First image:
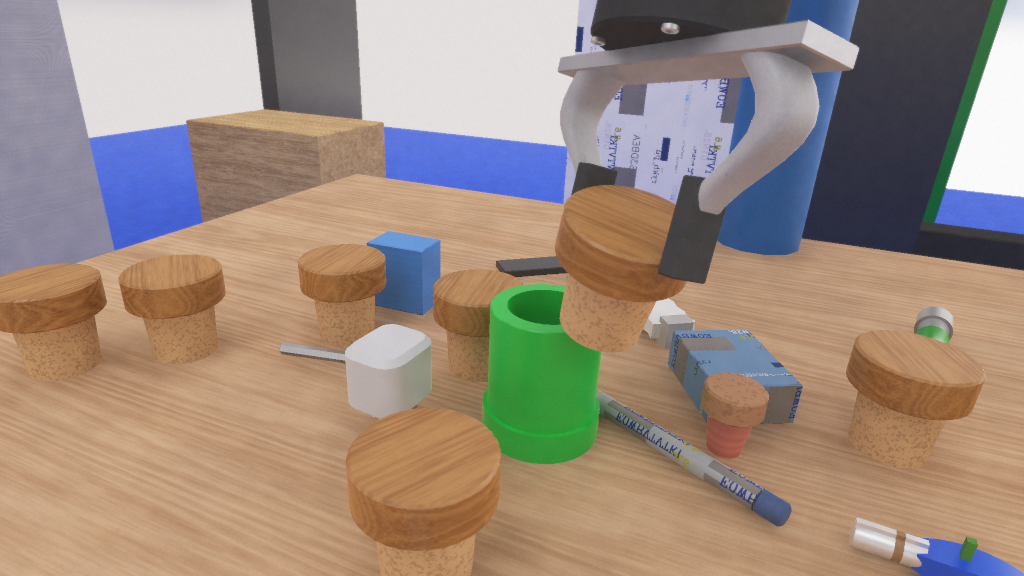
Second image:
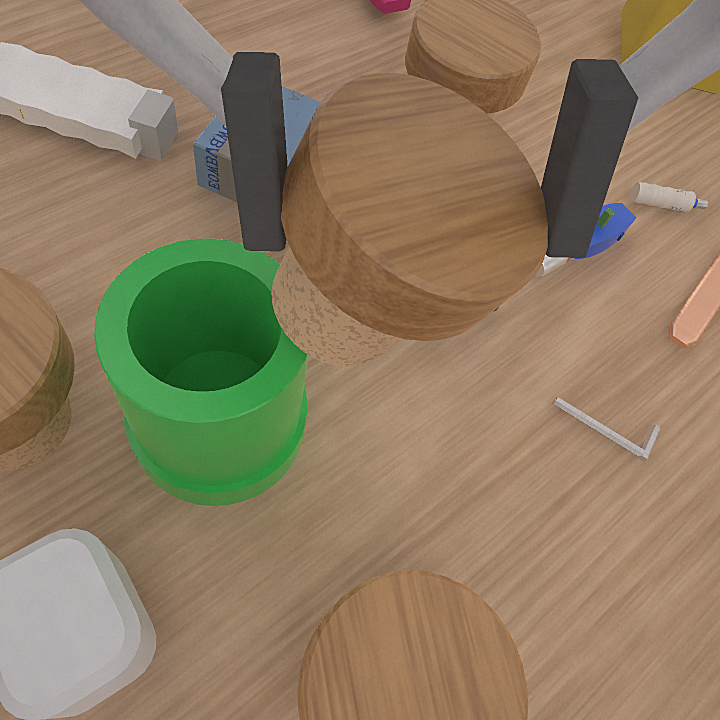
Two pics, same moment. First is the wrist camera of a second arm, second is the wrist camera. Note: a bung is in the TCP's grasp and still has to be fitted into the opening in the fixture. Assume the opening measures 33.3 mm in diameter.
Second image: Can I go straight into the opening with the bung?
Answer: No. Swing the bung's rear end 16° to the left, pivoting on its bottom. Move the bung 28.5 mm to the left and 3.5 mm toward the viewer. Then slide it straight in.

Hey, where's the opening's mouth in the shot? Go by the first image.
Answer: (547, 306)

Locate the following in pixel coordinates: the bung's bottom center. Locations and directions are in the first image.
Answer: (599, 323)

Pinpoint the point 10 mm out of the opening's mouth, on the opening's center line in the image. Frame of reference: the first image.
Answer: (549, 283)

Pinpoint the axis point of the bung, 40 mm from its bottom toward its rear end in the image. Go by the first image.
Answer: (628, 233)

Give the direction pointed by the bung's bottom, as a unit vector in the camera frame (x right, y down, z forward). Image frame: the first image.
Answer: [-0.15, 0.78, 0.61]

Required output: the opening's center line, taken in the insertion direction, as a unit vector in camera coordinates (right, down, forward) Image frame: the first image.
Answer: [-0.04, 0.92, 0.39]

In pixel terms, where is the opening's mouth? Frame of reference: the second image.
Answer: (205, 322)

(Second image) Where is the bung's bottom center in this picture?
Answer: (336, 305)

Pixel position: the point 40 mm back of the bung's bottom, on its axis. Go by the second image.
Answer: (423, 197)

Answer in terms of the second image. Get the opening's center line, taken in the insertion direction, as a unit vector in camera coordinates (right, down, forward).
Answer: [-0.14, 0.45, 0.88]

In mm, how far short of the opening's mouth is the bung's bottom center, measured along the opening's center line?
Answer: 4.4 mm

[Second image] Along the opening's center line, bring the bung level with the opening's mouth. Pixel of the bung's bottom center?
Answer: (334, 315)

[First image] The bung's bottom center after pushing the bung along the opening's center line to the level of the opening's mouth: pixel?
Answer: (598, 334)
